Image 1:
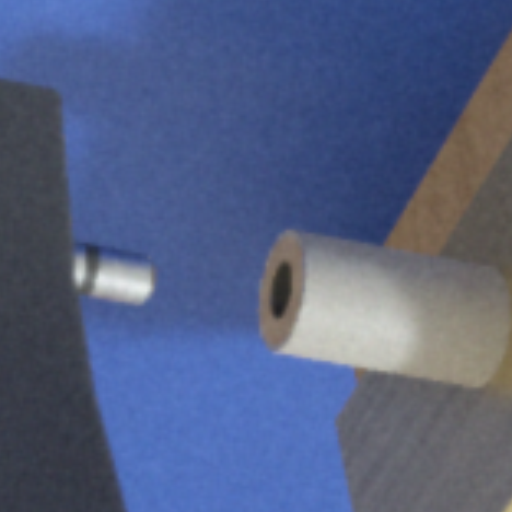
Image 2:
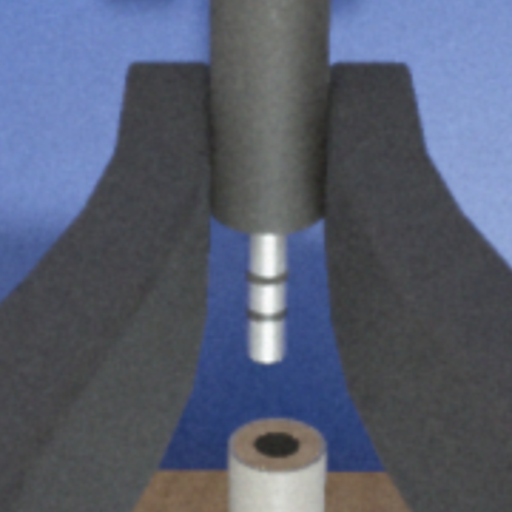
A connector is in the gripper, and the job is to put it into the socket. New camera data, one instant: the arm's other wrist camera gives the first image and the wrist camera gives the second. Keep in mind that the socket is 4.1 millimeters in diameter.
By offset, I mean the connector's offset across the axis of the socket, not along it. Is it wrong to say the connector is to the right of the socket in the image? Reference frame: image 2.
Yes
